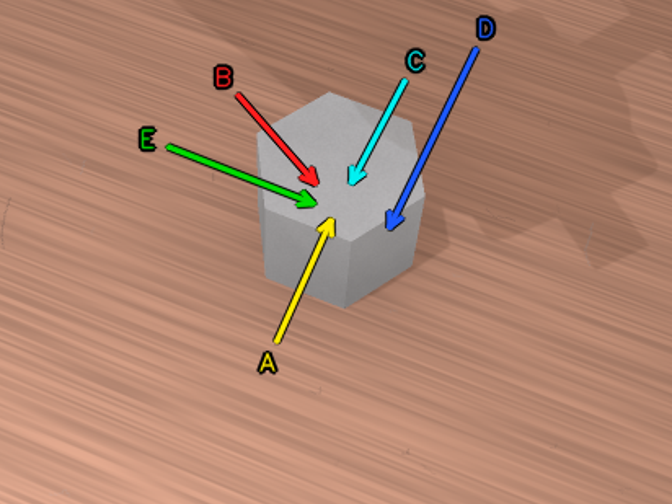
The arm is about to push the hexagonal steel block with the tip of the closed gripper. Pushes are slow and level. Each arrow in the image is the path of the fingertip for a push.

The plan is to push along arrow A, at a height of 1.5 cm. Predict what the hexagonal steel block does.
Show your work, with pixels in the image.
The push goes from (276, 341) to (331, 220).
In the image, it goes mostly up.
The center of mass is at (336, 201). Projected to the push's height, it's at (336, 208).
The push's line passes through the center of mass.
Pushing up, through the center of mass, slides it with almost no turn.
Answer: It slides along with almost no turn.
